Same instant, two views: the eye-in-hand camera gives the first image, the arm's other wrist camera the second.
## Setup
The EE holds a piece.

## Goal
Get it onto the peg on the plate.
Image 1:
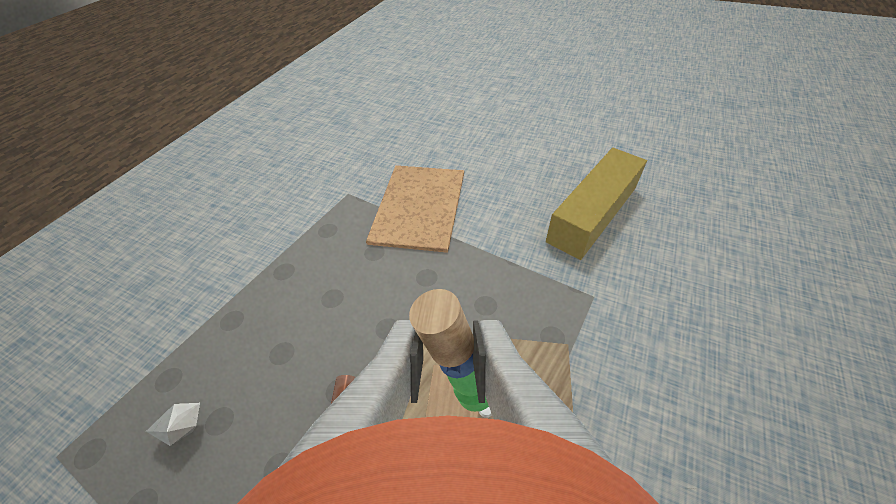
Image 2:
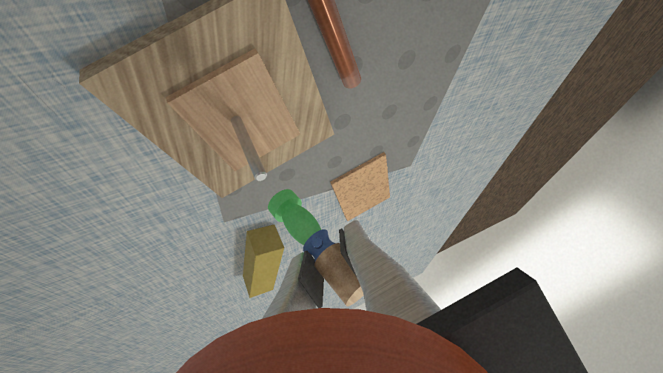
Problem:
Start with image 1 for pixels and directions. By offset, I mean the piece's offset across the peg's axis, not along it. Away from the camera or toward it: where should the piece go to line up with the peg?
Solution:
Away from it
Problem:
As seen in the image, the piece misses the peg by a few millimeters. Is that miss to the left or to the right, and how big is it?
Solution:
To the left, 5.3 mm
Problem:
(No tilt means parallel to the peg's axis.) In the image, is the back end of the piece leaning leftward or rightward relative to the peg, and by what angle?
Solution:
Leftward, 13°
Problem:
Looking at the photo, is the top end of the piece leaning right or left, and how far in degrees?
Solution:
Left, 13°
